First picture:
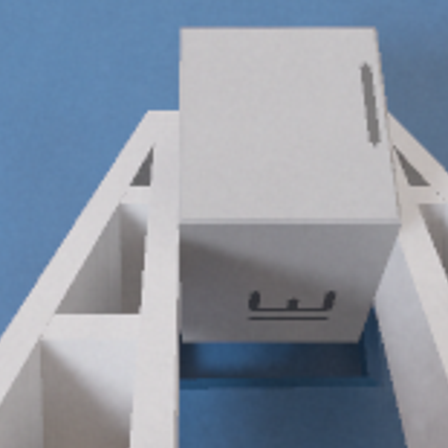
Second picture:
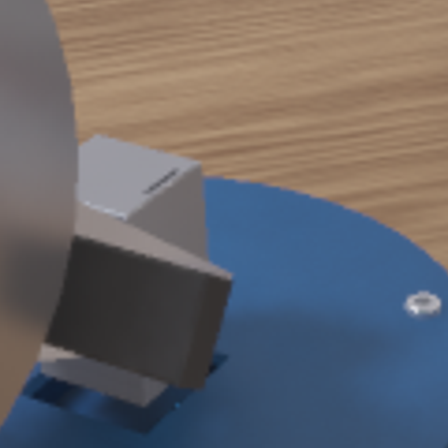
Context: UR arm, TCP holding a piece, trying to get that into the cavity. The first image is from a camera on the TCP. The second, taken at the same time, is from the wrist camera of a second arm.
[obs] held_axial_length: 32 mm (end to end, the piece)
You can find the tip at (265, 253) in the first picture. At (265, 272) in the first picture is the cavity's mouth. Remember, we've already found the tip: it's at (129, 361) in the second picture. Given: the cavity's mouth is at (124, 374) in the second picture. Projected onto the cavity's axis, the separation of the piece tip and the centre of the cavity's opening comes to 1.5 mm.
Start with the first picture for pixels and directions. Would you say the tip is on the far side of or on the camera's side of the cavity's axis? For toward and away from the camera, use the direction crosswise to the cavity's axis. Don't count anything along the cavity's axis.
far side
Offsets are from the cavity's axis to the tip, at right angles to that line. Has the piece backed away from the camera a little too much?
Yes
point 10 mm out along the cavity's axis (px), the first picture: (269, 237)
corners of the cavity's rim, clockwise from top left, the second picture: (26, 390), (107, 324), (219, 358), (142, 428)
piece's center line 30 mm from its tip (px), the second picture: (112, 185)
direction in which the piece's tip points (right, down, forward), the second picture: [-0.01, 0.83, 0.56]
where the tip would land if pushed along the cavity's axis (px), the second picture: (130, 369)
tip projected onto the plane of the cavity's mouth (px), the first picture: (264, 258)
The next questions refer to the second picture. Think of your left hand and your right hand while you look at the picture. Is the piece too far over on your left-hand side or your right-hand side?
It's too far over on the right-hand side.
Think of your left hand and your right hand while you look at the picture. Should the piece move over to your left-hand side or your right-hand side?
It should move over to the left-hand side.
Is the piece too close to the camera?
No.
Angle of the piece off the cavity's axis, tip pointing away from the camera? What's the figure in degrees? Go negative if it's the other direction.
0
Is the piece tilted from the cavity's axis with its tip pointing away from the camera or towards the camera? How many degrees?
0°
